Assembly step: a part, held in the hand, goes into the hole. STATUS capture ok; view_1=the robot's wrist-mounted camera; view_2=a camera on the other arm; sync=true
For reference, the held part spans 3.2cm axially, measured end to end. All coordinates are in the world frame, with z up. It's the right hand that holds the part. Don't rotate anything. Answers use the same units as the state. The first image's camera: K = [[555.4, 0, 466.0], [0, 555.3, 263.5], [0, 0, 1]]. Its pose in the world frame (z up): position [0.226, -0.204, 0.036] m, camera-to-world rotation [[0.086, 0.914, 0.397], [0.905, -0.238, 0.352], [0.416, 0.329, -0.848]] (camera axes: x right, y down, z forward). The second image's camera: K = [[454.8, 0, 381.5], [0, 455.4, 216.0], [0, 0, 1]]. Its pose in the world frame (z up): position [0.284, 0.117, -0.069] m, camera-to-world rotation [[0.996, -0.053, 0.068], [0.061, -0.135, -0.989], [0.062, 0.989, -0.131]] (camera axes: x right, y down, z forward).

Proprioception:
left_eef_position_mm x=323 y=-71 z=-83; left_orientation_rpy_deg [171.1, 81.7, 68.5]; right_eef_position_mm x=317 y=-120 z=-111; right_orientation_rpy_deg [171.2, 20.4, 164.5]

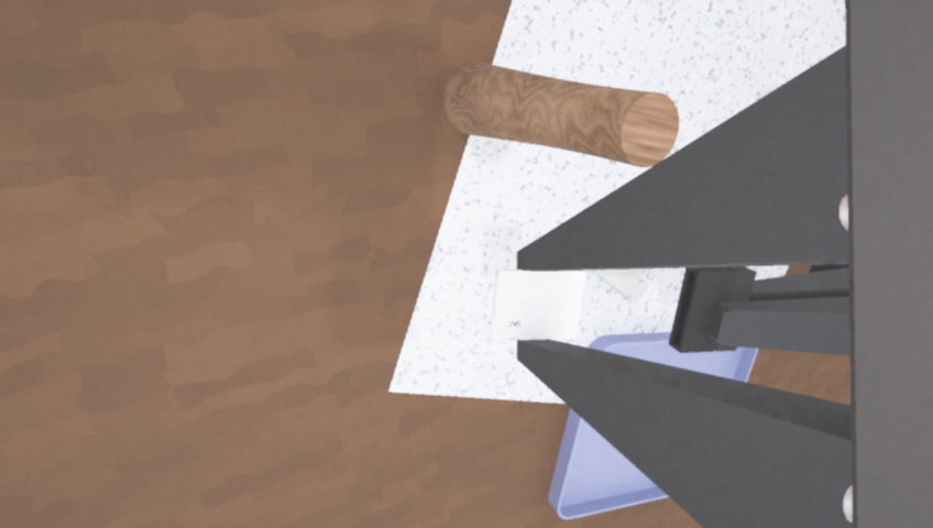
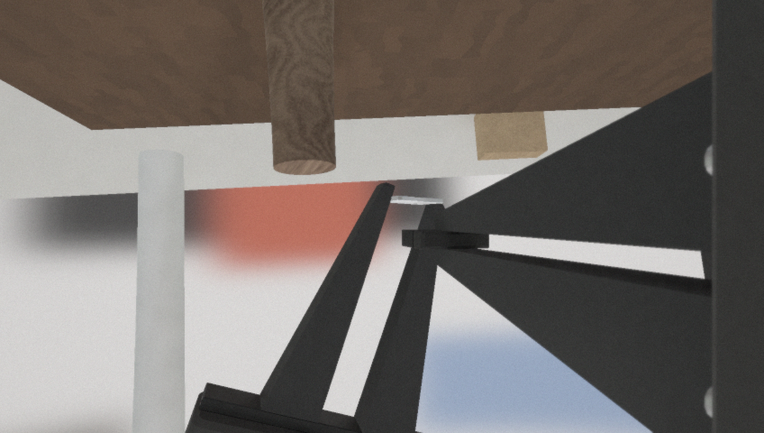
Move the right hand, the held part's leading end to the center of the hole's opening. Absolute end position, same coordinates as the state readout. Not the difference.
x=317 y=-94 z=-90
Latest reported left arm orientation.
[171.1, 81.7, 68.5]
